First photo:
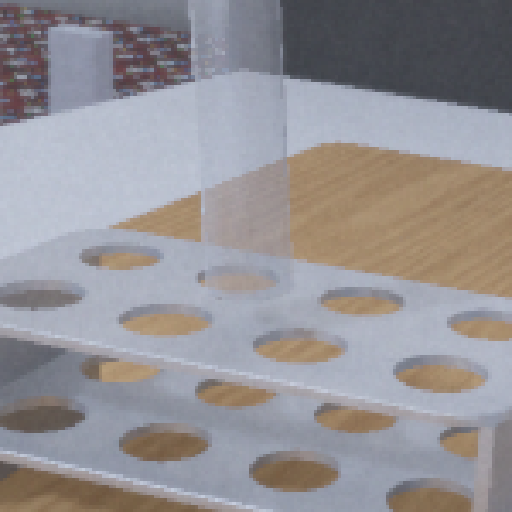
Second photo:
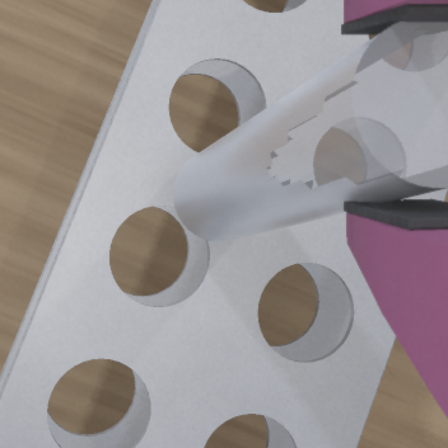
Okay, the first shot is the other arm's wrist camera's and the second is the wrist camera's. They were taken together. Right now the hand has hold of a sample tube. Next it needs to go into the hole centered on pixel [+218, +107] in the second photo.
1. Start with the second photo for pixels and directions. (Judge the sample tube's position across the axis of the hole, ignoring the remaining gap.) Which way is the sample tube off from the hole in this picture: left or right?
left

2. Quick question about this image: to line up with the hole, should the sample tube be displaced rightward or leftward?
It should be displaced rightward.

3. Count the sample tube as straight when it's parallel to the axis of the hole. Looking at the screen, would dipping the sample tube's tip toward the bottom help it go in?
No

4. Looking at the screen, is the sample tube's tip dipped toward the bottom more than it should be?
Yes

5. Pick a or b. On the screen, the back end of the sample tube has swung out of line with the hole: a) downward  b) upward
b

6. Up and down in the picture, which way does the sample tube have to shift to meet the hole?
Up

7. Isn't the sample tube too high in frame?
No
